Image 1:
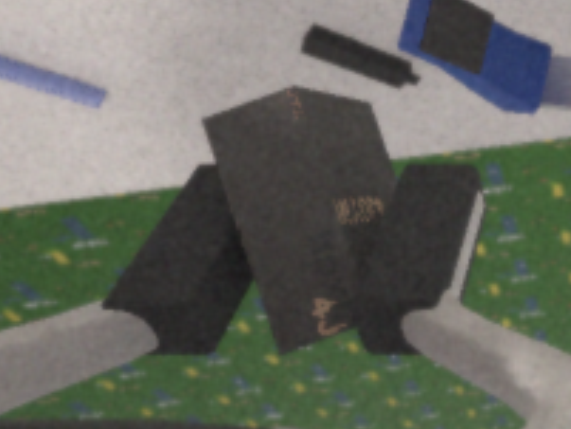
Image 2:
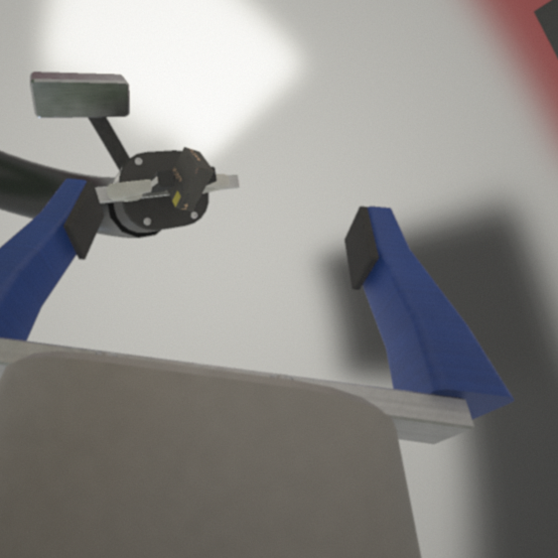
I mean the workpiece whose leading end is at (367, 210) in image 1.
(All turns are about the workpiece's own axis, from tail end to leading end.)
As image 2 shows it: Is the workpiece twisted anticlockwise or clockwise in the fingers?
clockwise
